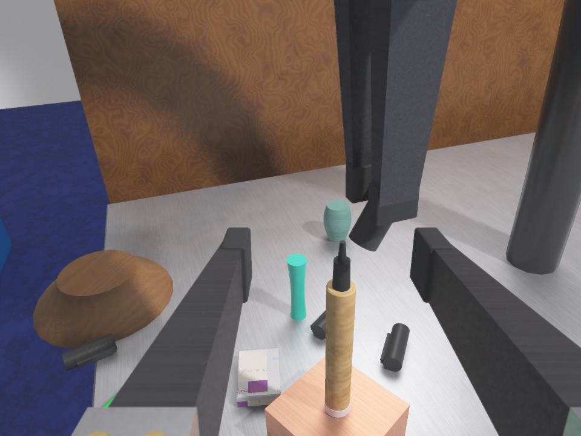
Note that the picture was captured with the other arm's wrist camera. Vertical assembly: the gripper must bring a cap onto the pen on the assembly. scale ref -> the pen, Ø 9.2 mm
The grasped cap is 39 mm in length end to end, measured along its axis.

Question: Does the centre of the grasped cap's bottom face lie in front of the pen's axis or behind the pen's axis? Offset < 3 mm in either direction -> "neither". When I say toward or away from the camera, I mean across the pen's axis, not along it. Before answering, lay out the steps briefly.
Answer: Lower end at [362, 243], pen at [342, 241]
Gap along the axis ≈ 3.7 mm
Pushed straight on, it lands at [361, 250]
Its miss has a component of 7.1 px toward the viewer
Scale that way ≈ 1.2 px/mm
Offset = 7.1 / 1.2 = 5.9 mm
Answer: In front

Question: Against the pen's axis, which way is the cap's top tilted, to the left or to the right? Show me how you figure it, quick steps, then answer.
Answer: Lower end at [362, 243]
10 mm back along its center line: [372, 224]
If it were straight, that would be at [363, 224]
The difference has a component of 9.8 px to the right
At about 2.25 px/mm, that's 9.8 / 2.25 = 4.4 mm
Its top leans asin(4.4 / 10) = 26° that way, so its lower end points to the left
Answer: Right

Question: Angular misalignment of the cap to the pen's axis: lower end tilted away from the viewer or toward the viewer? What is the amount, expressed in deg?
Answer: Toward, 18°

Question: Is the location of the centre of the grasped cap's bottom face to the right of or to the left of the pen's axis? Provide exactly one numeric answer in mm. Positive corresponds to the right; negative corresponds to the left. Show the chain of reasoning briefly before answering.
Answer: Lower end at [362, 243], pen at [342, 241]
Gap along the axis ≈ 3.7 mm
Pushed straight on, it lands at [361, 250]
Its miss has a component of 19.4 px to the right
Scale that way ≈ 2.14 px/mm
Offset = 19.4 / 2.14 = 9.1 mm
Answer: 9.1
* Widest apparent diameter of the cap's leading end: 32 px
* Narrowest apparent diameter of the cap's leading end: 7 px
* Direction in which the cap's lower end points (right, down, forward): [-0.44, 0.86, 0.26]
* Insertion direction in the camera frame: [0.03, 0.86, 0.51]
